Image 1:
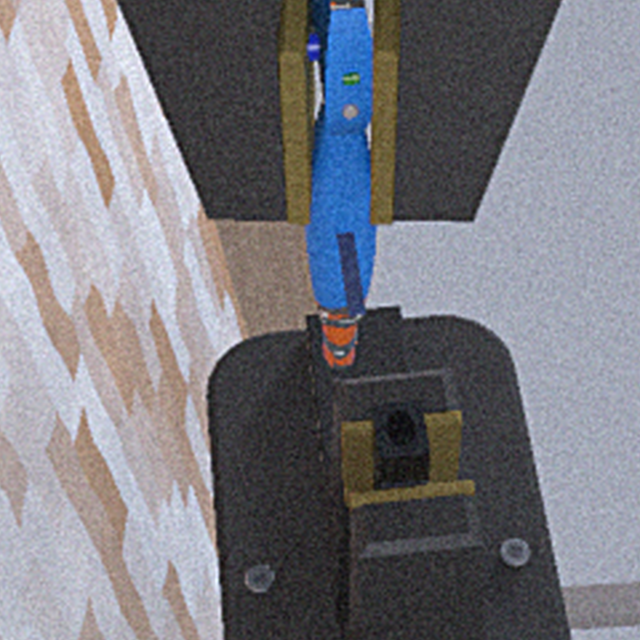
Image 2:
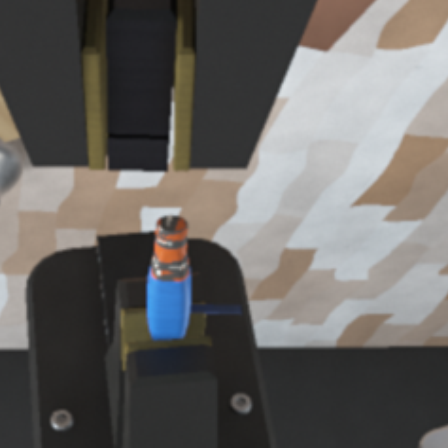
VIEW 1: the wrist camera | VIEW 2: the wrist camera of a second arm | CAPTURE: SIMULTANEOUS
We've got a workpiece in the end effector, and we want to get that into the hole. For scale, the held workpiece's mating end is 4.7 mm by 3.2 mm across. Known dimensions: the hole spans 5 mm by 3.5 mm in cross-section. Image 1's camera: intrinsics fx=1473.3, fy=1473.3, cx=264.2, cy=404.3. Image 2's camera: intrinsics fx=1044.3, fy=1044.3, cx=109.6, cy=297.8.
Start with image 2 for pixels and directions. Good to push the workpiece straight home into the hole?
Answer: No. Shift the workpiece 5.1 mm left and 7.3 mm towards the camera. Then push it straight in.

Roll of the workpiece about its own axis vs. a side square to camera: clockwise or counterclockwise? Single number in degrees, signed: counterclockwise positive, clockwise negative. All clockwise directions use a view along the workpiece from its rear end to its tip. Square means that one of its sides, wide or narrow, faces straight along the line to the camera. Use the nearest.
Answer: -1

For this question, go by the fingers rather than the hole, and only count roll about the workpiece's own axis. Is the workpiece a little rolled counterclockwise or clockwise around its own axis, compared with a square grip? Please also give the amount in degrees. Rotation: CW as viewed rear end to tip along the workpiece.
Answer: counterclockwise, 8 degrees
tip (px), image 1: [338, 350]
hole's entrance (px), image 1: [401, 428]
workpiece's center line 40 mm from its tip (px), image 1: [342, 56]
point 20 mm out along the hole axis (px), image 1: [402, 325]
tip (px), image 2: [171, 223]
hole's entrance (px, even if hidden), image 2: [138, 152]
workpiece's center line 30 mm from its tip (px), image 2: [167, 331]
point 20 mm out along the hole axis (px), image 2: [135, 245]
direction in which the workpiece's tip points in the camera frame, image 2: [-0.02, -0.56, -0.83]
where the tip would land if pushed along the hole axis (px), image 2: [180, 110]
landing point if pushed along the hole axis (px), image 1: [344, 473]

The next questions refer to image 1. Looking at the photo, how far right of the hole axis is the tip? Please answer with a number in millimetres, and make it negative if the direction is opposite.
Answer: -6.5

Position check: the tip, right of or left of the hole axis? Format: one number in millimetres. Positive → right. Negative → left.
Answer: -6.5

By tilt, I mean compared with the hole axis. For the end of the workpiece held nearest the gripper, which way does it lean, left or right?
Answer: right

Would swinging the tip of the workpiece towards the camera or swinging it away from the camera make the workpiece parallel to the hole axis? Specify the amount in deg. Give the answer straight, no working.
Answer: towards, 1 degree
